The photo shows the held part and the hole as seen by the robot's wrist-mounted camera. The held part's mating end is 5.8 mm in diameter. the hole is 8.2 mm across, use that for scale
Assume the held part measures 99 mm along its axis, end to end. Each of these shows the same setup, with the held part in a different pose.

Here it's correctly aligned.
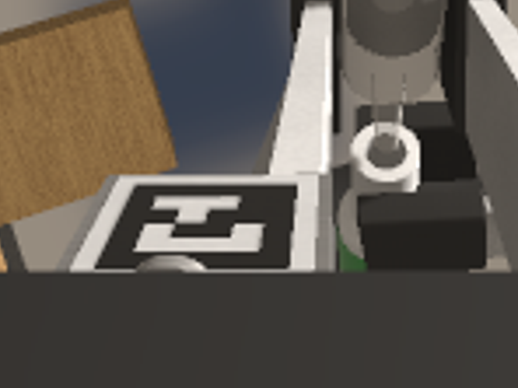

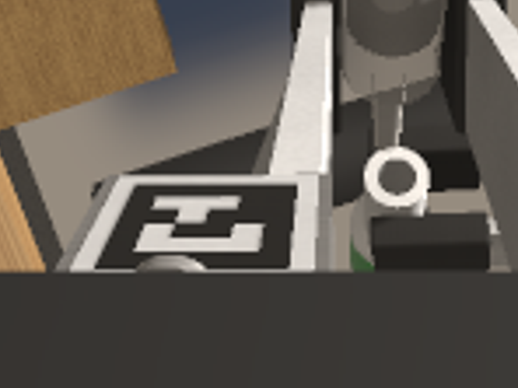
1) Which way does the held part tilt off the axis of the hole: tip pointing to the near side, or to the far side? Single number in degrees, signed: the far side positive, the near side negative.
-6.0

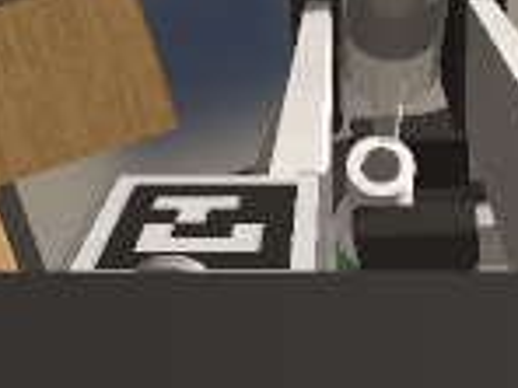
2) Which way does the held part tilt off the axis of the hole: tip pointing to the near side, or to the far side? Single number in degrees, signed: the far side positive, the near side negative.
1.1
